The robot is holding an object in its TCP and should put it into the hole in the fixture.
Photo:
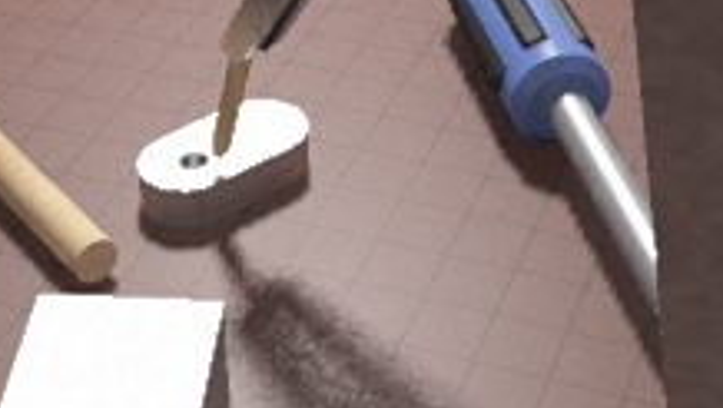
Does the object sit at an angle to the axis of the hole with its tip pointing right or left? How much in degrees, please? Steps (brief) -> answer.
Tip at (218, 156)
20 mm back along its center line: (237, 73)
If it were straight, that would be at (213, 75)
The difference has a component of 23.8 px right
At about 4.94 px/mm, that's 23.8 / 4.94 = 4.8 mm
Its back end leans asin(4.8 / 20) = 14° that way, so its tip points left
Final answer: 14° left
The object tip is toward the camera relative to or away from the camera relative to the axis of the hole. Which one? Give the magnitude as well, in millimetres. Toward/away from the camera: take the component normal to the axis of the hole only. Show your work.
Tip at (218, 156), hole at (193, 160)
Gap along the axis ≈ 3.2 mm
Pushed straight in, it lands at (219, 168)
Its miss has a component of 9.9 px toward the camera
Scale that way ≈ 2.68 px/mm
Offset = 9.9 / 2.68 = 3.7 mm
Final answer: 3.7 mm toward
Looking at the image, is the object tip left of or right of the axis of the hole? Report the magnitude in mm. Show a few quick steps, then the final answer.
Tip at (218, 156), hole at (193, 160)
Gap along the axis ≈ 3.2 mm
Pushed straight in, it lands at (219, 168)
Its miss has a component of 25.2 px right
Scale that way ≈ 4.72 px/mm
Offset = 25.2 / 4.72 = 5.3 mm
Final answer: 5.3 mm right
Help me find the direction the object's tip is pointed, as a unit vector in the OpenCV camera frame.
[-0.28, 0.73, 0.62]
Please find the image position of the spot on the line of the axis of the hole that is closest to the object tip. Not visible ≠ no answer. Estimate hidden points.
(192, 148)
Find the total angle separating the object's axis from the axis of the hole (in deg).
14
